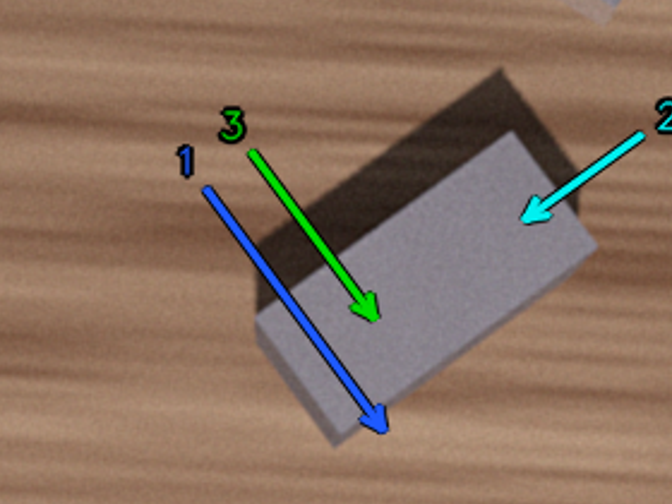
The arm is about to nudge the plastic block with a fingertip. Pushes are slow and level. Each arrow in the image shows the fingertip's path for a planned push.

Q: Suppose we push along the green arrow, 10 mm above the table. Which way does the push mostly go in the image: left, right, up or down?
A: down

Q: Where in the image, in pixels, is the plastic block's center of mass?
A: (419, 296)

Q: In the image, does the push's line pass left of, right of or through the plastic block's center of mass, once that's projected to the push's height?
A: Left of it

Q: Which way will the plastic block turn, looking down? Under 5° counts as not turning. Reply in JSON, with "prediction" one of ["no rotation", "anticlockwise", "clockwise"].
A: {"prediction": "anticlockwise"}
